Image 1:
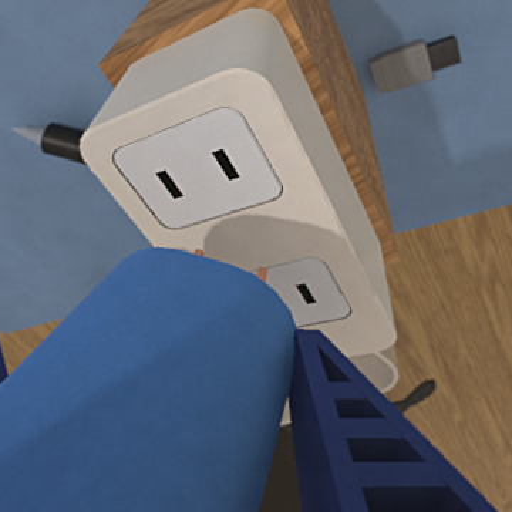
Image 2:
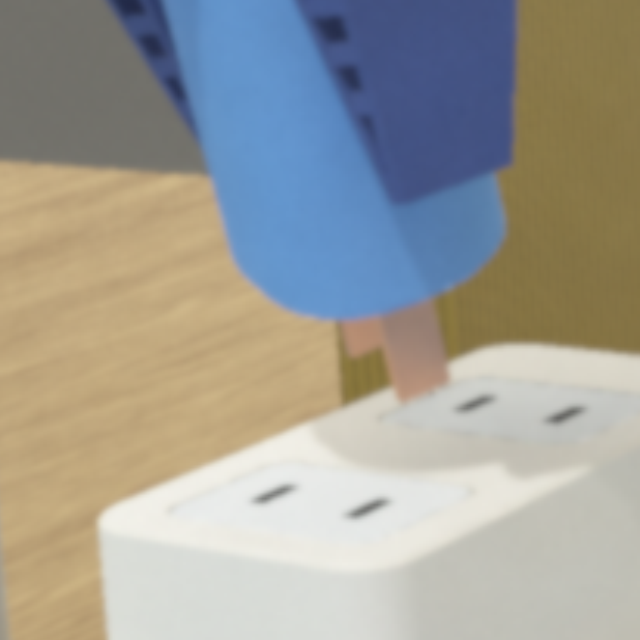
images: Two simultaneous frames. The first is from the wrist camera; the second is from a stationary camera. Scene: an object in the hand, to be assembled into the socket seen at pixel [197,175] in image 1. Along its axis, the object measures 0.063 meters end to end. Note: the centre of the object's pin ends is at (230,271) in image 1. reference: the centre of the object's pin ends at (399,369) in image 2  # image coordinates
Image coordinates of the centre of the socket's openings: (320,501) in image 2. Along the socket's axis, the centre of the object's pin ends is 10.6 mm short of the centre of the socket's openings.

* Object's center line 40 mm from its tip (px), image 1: (125,456)
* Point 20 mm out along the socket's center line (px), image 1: (174,251)
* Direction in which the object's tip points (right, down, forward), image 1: [0.31, -0.35, 0.88]
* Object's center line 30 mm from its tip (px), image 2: (342,136)
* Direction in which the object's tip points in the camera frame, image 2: [0.22, 0.88, 0.42]
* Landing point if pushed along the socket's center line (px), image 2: (405,461)
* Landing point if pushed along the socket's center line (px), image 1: (236,232)

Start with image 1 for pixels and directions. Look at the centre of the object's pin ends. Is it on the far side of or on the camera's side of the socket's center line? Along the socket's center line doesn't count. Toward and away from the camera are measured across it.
Far side

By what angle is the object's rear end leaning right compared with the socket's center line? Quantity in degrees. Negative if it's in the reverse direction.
-13

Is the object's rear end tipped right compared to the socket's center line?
No

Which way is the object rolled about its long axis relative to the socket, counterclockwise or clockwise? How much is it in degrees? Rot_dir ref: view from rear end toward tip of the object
Clockwise, 31 deg

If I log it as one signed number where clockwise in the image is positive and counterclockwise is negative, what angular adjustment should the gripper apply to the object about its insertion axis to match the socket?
-31°

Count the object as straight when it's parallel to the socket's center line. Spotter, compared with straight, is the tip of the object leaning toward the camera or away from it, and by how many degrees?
Away from the camera, 13°

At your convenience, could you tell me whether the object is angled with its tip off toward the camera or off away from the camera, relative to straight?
Away

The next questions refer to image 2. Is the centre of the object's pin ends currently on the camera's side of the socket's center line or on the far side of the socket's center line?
Far side
